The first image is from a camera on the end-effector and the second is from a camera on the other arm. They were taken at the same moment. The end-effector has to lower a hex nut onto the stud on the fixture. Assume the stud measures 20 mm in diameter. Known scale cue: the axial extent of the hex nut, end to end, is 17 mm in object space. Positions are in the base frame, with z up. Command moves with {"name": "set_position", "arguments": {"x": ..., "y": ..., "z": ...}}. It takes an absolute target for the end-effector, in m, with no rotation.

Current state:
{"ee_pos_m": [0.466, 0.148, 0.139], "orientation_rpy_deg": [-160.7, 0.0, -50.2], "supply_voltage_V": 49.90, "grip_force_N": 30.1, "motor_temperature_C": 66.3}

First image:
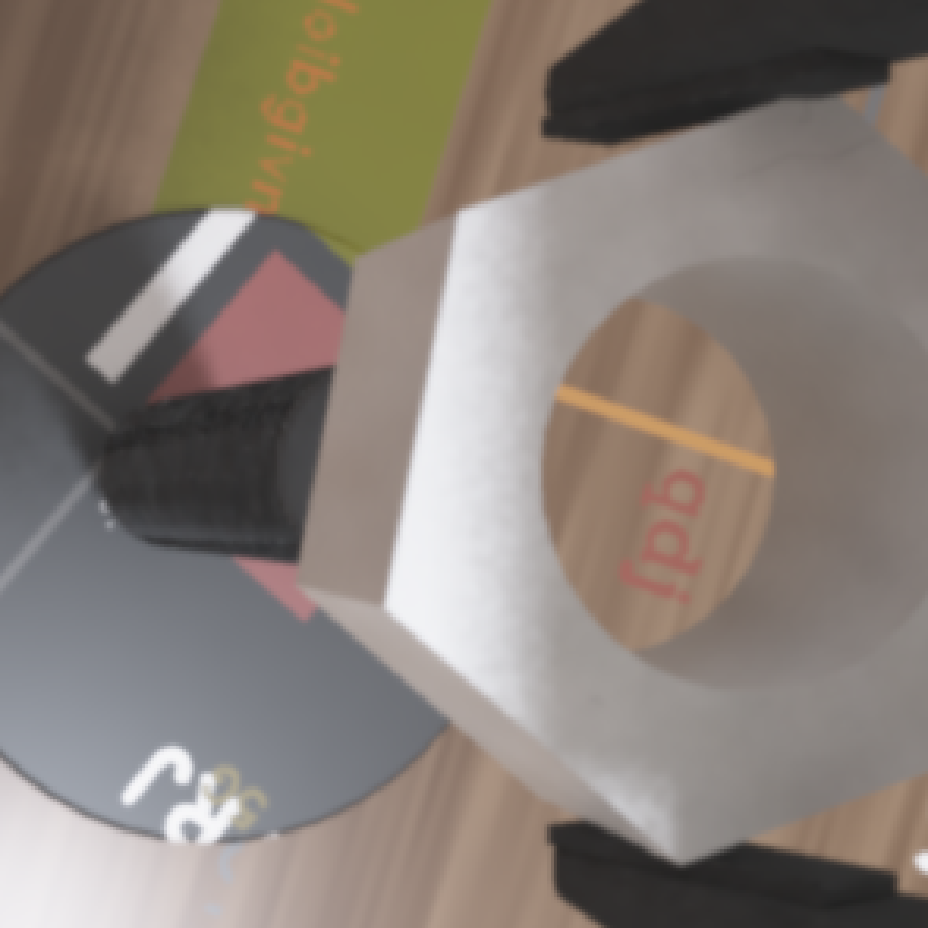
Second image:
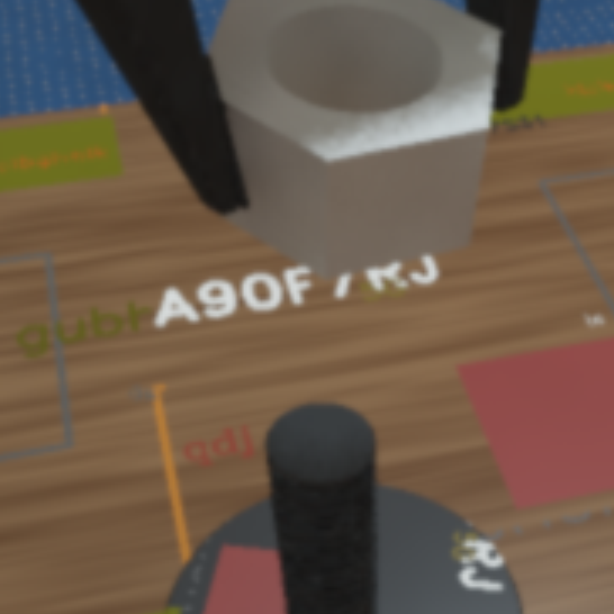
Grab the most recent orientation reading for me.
[-160.7, 0.0, -50.2]
